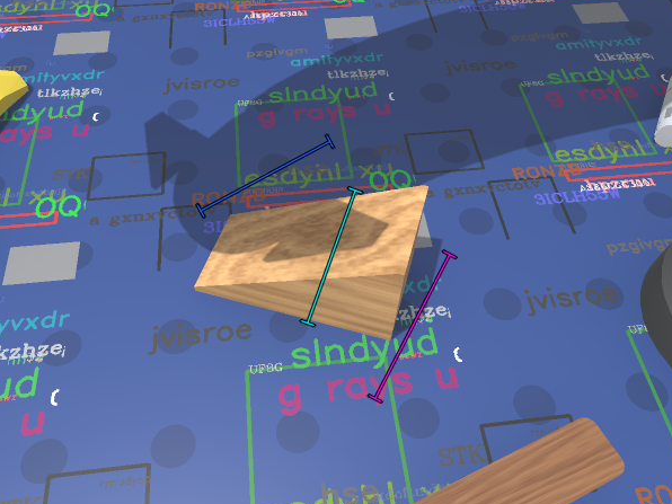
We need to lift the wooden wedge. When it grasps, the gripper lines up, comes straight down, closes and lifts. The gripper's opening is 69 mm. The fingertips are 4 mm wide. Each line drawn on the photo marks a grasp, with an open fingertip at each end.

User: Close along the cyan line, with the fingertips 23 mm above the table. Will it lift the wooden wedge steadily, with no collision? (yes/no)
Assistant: yes
